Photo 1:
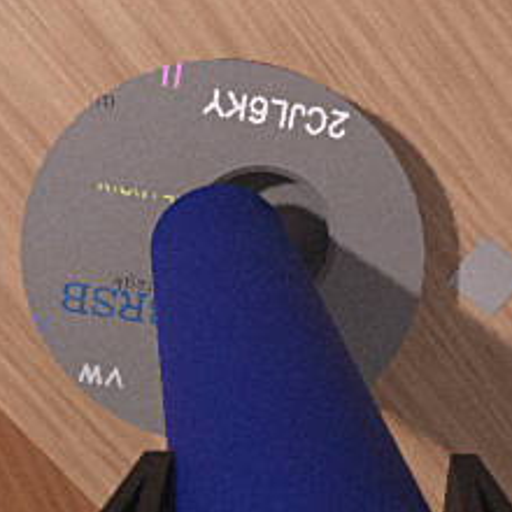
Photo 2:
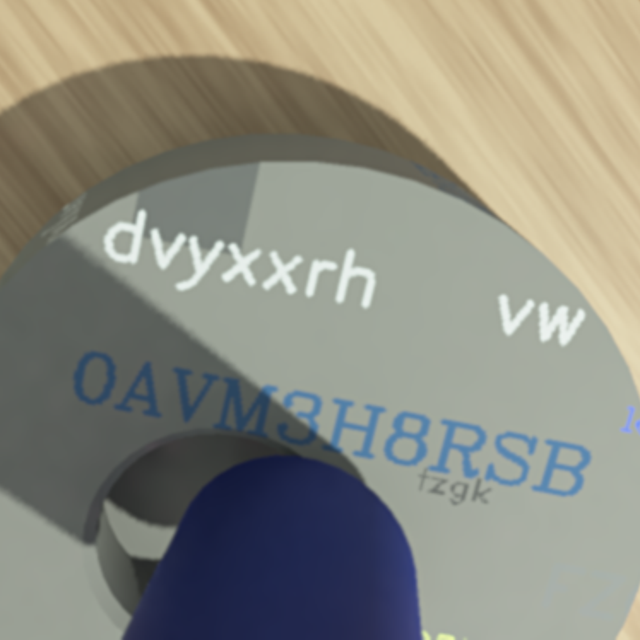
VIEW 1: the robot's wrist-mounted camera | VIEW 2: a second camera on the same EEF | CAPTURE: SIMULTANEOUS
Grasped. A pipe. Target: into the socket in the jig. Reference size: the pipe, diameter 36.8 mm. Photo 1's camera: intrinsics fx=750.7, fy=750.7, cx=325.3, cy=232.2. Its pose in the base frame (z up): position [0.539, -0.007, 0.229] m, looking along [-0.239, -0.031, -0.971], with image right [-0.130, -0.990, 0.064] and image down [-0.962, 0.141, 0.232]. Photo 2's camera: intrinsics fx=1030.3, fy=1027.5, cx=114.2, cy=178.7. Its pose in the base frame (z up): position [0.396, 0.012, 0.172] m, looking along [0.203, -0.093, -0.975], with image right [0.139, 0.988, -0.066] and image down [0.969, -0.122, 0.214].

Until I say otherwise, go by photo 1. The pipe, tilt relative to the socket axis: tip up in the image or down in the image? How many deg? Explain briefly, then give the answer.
Tip at (219, 248)
50 mm back along its center line: (247, 342)
If it were straight, that would be at (201, 309)
The difference has a component of 37.0 px down in the image
At about 4.5 px/mm, that's 37.0 / 4.5 = 8.2 mm
Its rear end leans asin(8.2 / 50) = 9° that way, so its tip points up in the image
So: up, 9°
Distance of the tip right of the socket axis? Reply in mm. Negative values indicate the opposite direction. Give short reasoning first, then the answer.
Tip at (219, 248), socket at (261, 240)
Gap along the axis ≈ 6.1 mm
Pushed straight in, it lands at (221, 242)
Its miss has a component of 40.2 px left
Scale that way ≈ 3.59 px/mm
Offset = 40.2 / 3.59 = 11.2 mm
So: -11.2
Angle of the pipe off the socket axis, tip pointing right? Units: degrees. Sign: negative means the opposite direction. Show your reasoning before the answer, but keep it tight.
Tip at (219, 248)
50 mm back along its center line: (247, 342)
If it were straight, that would be at (201, 309)
The difference has a component of 43.6 px right
At about 4.8 px/mm, that's 43.6 / 4.8 = 9.1 mm
Its rear end leans asin(9.1 / 50) = 10° that way, so its tip points left
So: -10
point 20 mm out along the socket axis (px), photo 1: (259, 259)
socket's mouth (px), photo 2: (216, 551)
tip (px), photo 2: (291, 574)
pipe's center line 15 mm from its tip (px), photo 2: (282, 619)
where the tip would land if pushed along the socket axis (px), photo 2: (287, 551)
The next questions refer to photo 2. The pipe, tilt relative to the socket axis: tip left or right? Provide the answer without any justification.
right
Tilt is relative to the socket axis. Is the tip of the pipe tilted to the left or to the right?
The tip is tilted to the right.
